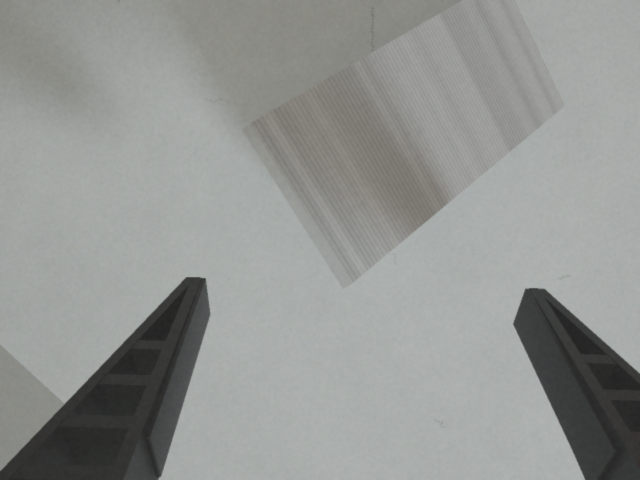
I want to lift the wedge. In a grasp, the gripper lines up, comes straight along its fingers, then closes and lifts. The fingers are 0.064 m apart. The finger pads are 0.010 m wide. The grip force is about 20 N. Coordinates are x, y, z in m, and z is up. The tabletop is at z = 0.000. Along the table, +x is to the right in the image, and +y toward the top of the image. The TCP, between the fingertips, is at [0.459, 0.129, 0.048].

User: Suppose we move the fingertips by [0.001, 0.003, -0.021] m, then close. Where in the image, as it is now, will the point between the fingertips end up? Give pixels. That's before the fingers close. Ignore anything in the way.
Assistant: [358, 258]

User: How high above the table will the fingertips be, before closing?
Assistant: 0.027 m

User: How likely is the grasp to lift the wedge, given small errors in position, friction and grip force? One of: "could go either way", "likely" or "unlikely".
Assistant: unlikely
